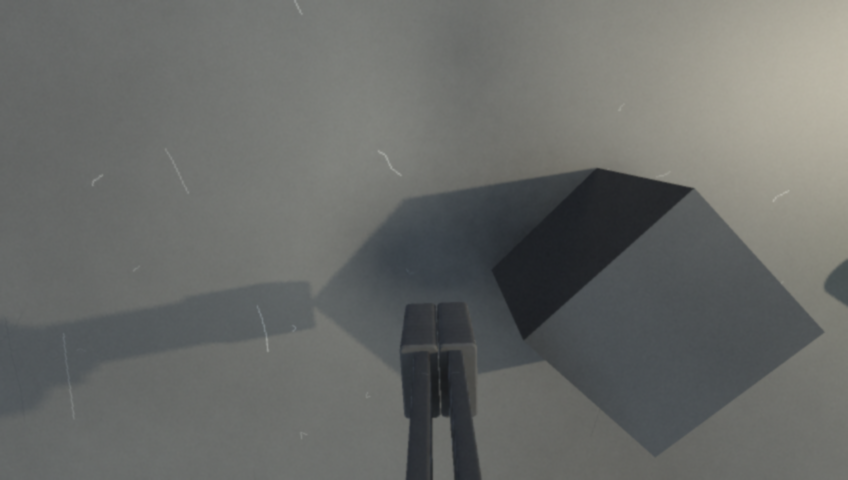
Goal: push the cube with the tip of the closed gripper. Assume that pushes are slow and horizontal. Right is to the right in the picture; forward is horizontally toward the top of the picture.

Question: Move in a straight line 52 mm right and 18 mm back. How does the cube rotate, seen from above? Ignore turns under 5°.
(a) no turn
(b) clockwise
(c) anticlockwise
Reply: c

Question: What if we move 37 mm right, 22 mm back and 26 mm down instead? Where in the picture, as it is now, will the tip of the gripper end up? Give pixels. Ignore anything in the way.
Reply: (527, 352)

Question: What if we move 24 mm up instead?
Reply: (439, 378)

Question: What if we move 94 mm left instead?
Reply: (148, 331)

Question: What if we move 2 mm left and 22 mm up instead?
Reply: (431, 375)
